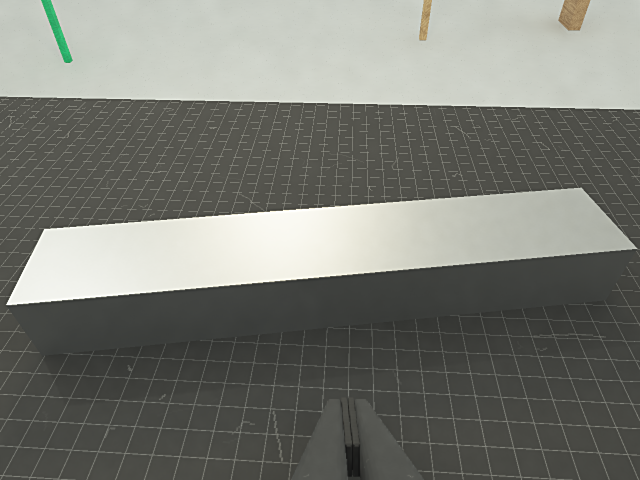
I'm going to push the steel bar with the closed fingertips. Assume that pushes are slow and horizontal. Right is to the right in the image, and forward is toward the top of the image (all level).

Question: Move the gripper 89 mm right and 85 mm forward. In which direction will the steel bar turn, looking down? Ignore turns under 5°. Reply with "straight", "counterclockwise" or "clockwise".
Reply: counterclockwise
